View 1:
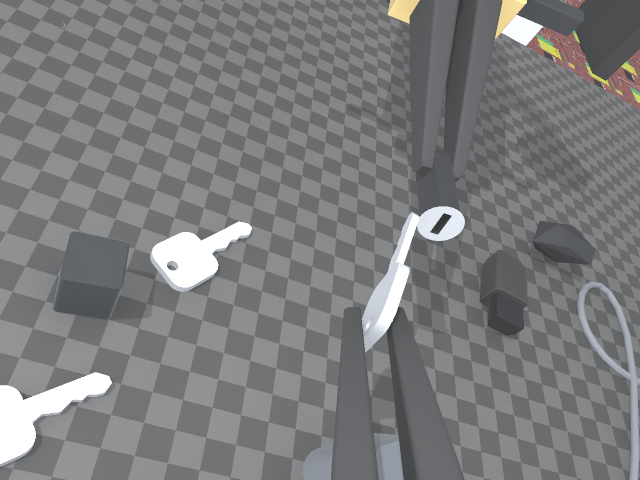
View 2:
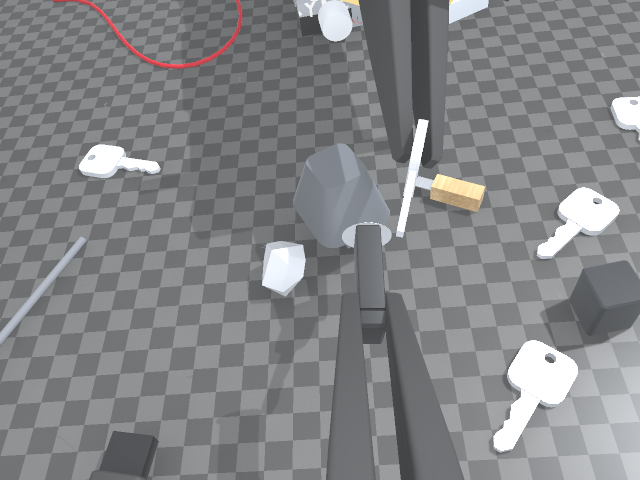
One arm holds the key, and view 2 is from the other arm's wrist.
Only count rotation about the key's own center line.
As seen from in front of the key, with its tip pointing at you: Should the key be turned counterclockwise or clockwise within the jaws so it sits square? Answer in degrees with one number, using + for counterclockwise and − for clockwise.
-19
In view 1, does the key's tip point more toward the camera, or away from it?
Away
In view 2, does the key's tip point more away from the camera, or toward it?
Toward
